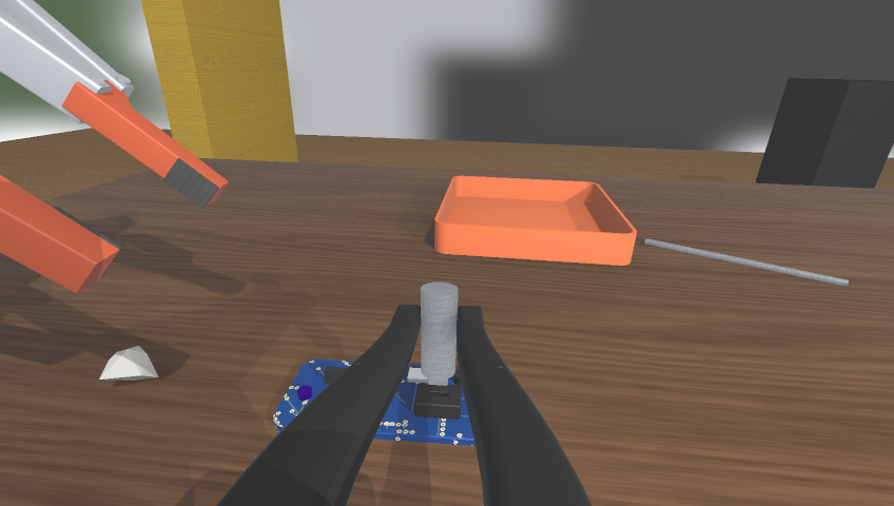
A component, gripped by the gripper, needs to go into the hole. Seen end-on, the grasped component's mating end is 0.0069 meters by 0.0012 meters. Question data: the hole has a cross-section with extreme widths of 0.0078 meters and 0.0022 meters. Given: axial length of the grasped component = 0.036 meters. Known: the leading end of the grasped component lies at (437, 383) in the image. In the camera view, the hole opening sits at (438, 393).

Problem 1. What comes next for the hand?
Shift the component 16.9 mm away from the camera. Then guide it straight in.
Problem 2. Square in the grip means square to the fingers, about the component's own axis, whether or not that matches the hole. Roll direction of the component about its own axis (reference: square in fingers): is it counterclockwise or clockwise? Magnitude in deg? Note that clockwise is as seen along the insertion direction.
clockwise, 2 deg
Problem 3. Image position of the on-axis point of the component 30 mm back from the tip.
(439, 306)
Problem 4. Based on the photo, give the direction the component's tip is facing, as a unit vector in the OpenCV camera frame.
[-0.02, 0.91, 0.40]
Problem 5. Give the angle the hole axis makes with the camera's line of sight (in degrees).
48 deg
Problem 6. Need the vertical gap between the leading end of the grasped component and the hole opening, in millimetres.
19.5 mm
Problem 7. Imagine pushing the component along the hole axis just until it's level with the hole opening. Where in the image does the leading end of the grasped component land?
(437, 427)
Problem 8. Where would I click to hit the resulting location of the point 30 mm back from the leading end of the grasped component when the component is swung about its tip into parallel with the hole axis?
(439, 306)
